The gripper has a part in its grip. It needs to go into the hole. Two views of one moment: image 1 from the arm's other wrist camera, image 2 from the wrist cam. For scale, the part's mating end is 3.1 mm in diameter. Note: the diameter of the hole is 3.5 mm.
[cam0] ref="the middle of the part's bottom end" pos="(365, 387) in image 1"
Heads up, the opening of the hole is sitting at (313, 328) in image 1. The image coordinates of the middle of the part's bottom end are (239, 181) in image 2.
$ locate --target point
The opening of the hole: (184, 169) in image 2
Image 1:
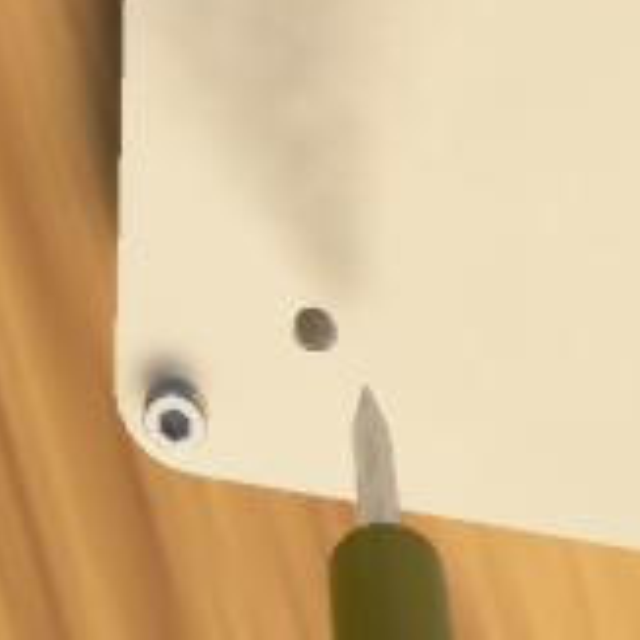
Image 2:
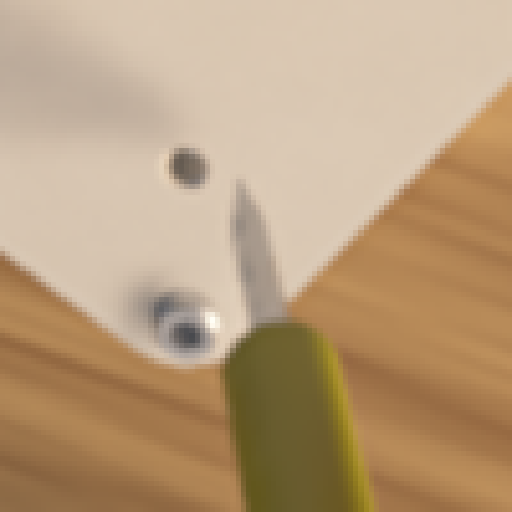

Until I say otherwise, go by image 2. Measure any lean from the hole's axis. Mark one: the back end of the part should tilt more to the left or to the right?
left
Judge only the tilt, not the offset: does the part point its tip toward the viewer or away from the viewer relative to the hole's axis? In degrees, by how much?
Away, 2.7°
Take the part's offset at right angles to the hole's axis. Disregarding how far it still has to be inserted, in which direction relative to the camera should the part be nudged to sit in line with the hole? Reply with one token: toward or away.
away
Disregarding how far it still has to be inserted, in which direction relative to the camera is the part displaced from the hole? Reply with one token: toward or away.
toward
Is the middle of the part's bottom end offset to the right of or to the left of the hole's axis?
Right
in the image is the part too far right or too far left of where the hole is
too far right
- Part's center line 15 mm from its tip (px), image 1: (383, 547)
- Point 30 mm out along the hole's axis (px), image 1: (287, 629)
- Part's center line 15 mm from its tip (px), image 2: (273, 343)
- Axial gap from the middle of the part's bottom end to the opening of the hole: 3.4 mm
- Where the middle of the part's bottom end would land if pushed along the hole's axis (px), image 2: (237, 148)
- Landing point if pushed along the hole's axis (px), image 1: (366, 359)
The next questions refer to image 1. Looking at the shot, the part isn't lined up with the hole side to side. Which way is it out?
Right
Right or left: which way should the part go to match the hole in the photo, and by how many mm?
Left, 4.6 mm
